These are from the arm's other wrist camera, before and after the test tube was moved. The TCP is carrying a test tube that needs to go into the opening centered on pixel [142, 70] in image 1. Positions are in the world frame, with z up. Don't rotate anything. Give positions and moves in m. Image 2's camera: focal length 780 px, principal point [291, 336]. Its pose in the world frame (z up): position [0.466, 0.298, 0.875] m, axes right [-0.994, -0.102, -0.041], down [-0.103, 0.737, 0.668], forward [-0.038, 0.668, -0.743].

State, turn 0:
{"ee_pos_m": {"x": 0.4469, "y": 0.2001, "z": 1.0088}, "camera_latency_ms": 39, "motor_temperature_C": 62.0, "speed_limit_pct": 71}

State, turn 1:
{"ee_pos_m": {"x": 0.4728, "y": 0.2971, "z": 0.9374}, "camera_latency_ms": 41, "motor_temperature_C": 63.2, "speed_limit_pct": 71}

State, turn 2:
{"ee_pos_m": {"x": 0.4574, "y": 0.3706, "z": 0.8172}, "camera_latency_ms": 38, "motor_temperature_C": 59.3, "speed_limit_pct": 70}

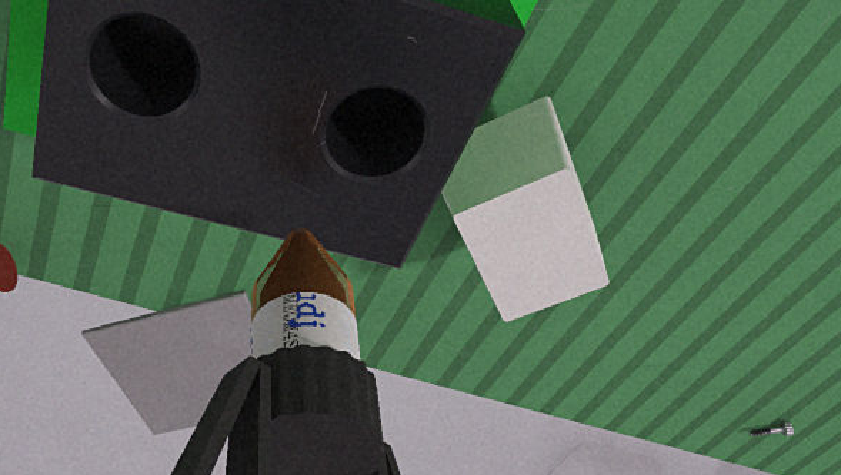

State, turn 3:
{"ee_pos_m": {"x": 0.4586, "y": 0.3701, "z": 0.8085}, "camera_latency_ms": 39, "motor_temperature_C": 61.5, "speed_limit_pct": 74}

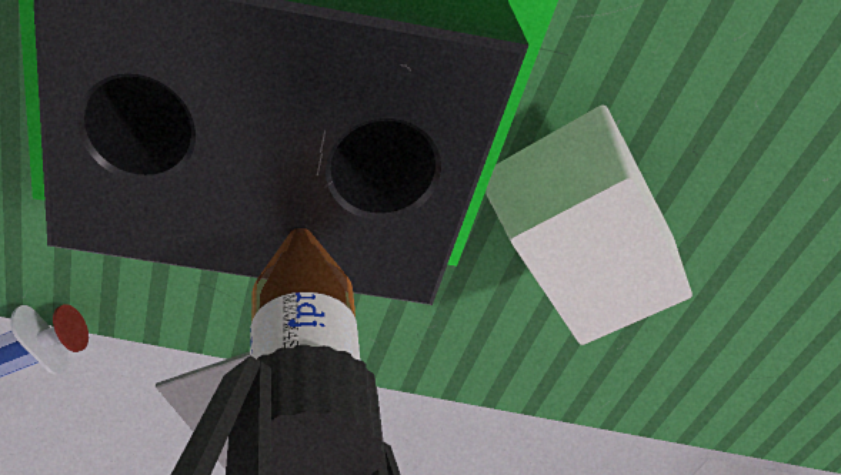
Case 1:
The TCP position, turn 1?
{"x": 0.4728, "y": 0.2971, "z": 0.9374}
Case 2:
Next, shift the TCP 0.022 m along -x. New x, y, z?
{"x": 0.4366, "y": 0.3701, "z": 0.8085}
